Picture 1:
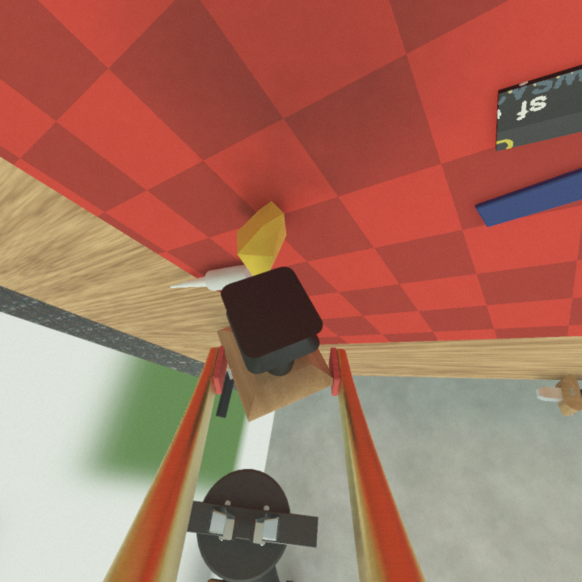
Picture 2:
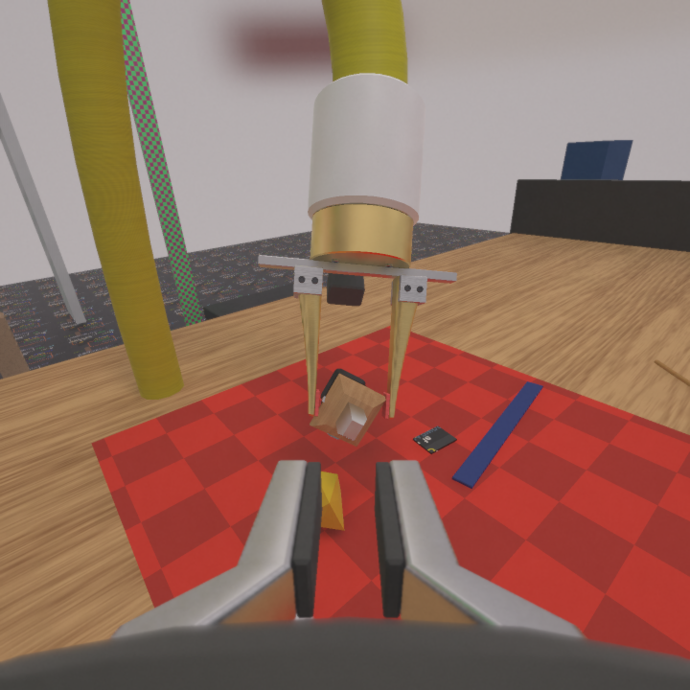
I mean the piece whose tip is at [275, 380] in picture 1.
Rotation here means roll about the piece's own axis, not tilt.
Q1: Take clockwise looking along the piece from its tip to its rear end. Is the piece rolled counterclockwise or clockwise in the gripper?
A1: Clockwise

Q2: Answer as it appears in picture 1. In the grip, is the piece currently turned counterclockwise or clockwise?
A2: Counterclockwise

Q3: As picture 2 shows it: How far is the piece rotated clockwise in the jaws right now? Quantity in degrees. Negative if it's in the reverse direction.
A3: 25

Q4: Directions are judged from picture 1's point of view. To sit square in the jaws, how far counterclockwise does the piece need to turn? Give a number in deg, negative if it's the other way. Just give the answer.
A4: -25
